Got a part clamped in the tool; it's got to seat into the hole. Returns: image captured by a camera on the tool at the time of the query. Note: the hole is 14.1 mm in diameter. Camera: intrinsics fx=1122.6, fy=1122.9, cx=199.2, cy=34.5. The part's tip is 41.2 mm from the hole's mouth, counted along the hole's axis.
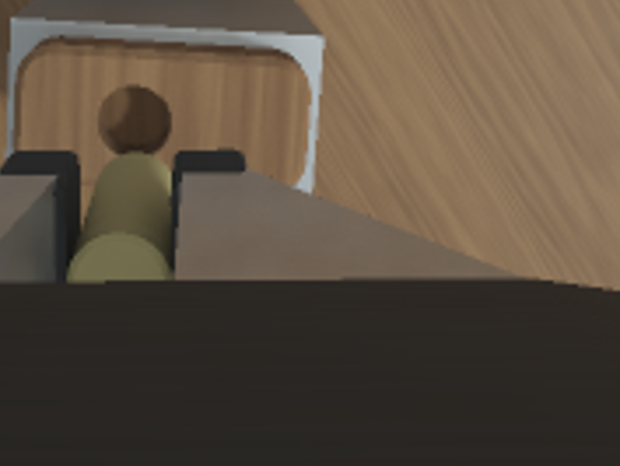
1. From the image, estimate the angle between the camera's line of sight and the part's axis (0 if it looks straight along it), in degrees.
16.1°

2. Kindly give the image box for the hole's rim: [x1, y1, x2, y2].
[96, 86, 170, 158]

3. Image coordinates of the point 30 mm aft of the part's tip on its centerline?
(124, 255)

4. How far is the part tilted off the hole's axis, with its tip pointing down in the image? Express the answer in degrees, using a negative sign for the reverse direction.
0.1

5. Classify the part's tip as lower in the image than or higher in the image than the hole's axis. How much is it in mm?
Lower, 1.6 mm

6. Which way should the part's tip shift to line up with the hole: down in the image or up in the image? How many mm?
Up, 1.6 mm

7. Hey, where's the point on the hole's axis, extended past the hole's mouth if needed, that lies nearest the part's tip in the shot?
(119, 180)

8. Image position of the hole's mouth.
(133, 122)

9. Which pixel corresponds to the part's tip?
(135, 190)
